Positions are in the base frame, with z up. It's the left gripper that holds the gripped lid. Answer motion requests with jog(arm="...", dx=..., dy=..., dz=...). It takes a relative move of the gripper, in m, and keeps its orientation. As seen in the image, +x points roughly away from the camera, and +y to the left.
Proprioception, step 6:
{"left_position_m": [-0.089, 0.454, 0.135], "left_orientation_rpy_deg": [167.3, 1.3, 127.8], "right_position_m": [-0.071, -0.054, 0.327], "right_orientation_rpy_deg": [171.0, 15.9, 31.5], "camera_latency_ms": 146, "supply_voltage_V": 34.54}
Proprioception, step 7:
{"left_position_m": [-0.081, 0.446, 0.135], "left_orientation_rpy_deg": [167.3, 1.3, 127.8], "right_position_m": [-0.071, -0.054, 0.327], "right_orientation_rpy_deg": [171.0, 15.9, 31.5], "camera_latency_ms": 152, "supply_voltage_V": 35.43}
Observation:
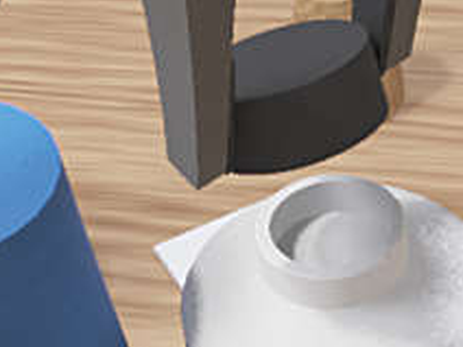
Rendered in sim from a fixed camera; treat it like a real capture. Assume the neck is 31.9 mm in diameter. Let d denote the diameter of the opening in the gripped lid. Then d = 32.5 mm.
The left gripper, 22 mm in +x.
jog(arm="left", dx=0.022, dy=0.000, dz=0.000)
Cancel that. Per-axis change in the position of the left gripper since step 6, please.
[0.008, -0.008, 0.000]
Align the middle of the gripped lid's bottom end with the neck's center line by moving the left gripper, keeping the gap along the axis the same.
jog(arm="left", dx=0.002, dy=-0.004, dz=0.000)
